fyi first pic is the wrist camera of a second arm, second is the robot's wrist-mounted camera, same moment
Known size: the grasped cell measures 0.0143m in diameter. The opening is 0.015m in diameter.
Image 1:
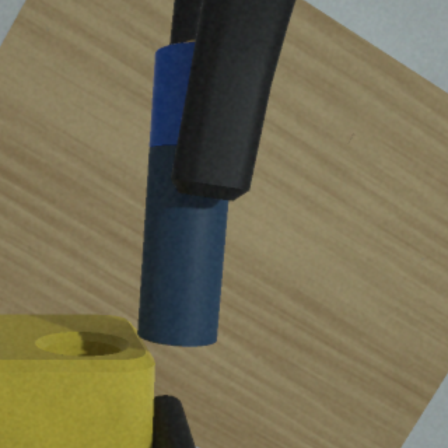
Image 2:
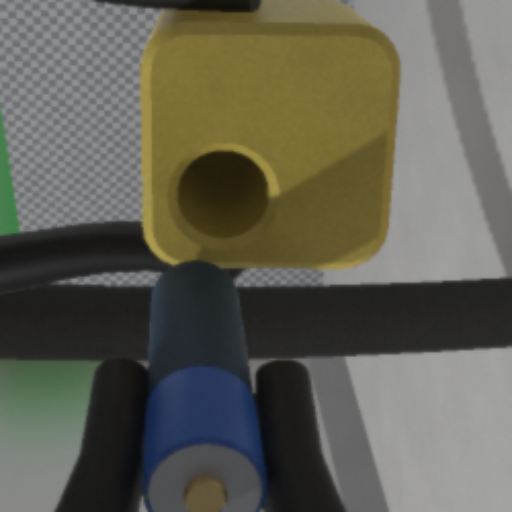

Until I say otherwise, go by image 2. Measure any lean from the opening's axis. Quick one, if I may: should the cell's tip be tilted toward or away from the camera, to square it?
Away
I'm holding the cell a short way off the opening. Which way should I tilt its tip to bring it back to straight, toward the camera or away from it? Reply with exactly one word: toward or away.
away
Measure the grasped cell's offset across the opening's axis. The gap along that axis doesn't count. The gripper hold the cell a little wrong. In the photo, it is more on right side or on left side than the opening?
Left side
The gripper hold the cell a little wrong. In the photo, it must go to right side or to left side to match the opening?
Right side
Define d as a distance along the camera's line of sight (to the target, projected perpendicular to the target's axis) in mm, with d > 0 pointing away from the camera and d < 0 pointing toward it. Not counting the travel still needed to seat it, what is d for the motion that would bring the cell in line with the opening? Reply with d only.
-16.8
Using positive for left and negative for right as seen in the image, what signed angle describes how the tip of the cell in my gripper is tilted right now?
2°
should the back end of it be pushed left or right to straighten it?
left
